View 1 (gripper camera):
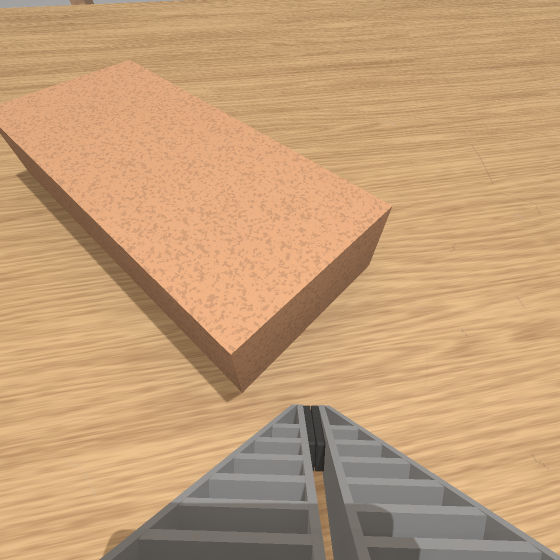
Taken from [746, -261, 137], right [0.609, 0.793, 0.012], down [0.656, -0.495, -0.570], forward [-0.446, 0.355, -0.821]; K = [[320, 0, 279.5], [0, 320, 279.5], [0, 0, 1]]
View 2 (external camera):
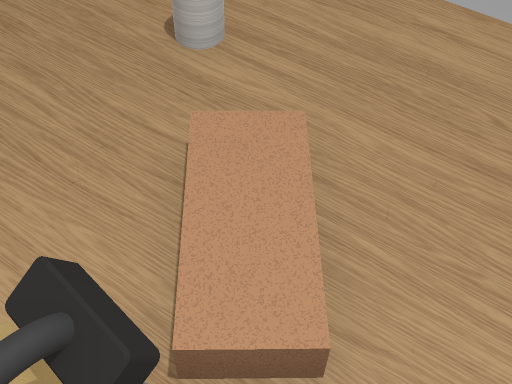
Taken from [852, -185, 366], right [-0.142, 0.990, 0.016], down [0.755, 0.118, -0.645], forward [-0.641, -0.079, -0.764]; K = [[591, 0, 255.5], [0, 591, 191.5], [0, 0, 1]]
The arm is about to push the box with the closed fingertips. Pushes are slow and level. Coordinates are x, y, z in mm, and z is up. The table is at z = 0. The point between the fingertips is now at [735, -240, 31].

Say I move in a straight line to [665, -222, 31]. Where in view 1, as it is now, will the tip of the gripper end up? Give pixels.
[234, 251]

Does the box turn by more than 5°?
No

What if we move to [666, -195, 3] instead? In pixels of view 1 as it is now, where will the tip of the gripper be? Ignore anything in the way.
[283, 263]
